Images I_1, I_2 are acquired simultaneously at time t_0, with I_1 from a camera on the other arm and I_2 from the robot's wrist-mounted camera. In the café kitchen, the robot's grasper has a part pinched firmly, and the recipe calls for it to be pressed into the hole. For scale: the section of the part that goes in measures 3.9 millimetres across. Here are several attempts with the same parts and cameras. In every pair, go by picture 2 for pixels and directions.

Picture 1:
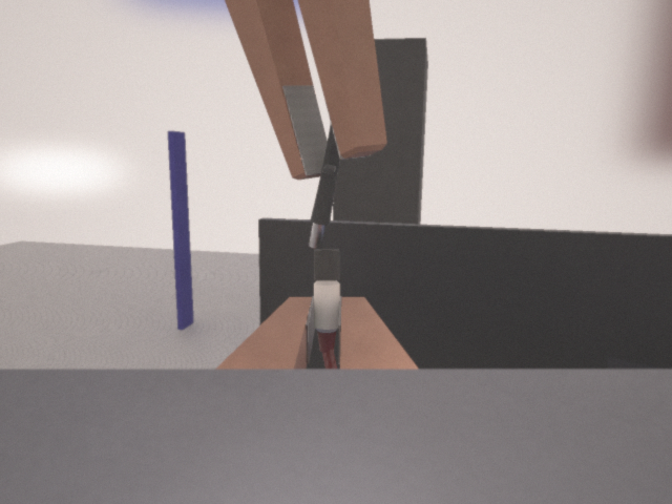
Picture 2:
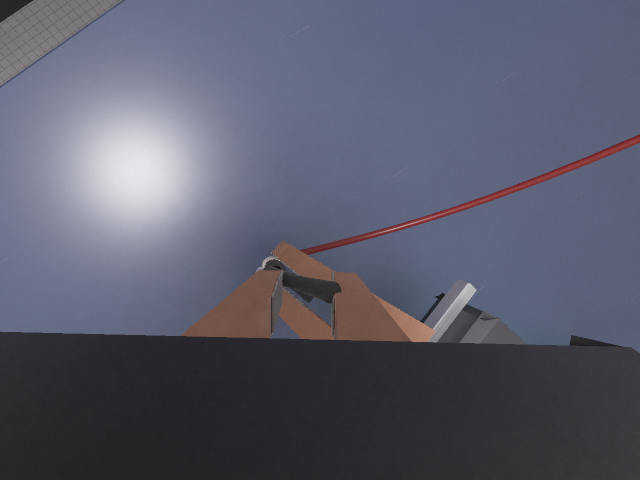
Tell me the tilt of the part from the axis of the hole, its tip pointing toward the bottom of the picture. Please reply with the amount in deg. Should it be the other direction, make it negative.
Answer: -1
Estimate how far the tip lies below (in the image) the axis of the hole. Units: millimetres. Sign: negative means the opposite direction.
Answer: 0.1
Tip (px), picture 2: (260, 272)
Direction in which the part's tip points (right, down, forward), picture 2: [-0.50, -0.05, 0.87]

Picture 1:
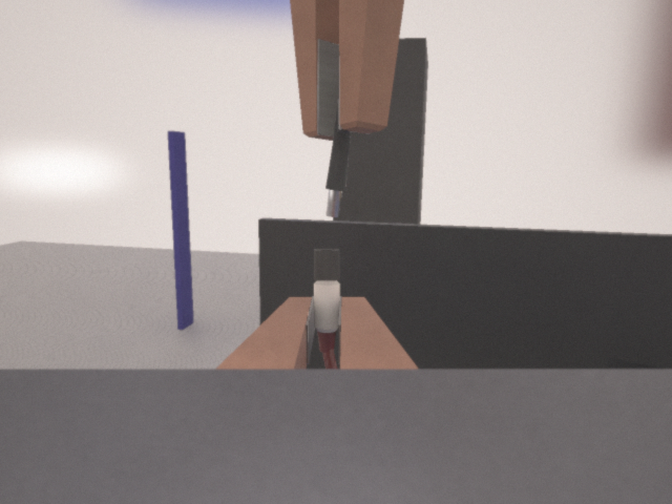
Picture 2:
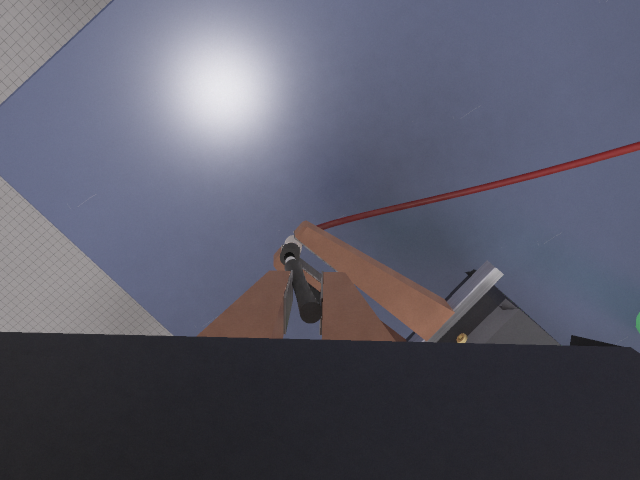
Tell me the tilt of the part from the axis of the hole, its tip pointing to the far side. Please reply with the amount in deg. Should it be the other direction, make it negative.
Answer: 3
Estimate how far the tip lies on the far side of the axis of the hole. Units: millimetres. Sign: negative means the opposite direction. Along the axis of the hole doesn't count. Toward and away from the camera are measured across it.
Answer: -1.4
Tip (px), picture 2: (290, 261)
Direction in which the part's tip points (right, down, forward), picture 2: [-0.18, -0.22, 0.96]

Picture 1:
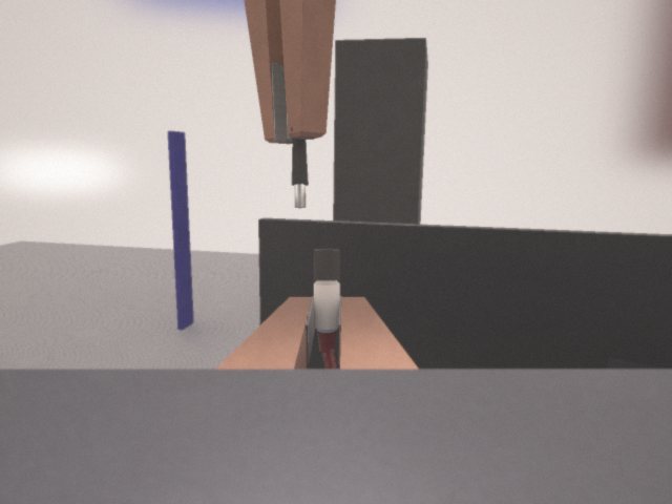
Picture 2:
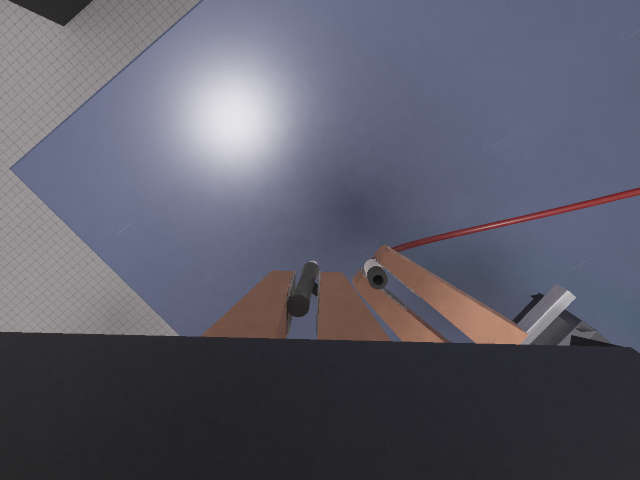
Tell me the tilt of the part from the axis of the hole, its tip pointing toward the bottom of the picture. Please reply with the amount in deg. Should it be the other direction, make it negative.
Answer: 1
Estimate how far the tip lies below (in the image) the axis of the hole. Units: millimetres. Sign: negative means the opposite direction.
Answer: -8.8
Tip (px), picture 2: (312, 265)
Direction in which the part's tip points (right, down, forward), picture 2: [0.04, -0.15, 0.99]

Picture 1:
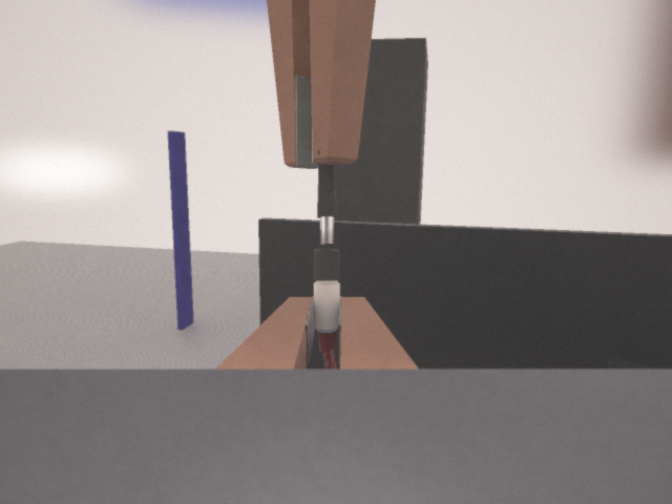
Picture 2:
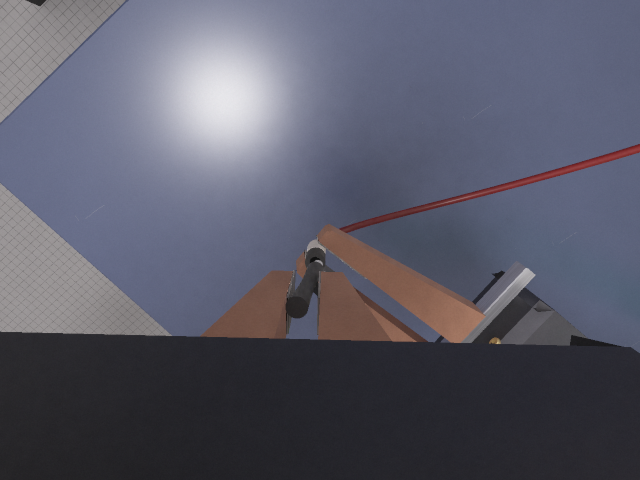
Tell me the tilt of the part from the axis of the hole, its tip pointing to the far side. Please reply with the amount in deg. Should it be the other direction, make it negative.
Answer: 2
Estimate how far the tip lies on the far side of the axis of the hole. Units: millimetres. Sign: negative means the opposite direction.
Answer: 0.4
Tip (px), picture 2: (317, 265)
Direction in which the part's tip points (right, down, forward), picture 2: [0.09, -0.17, 0.98]
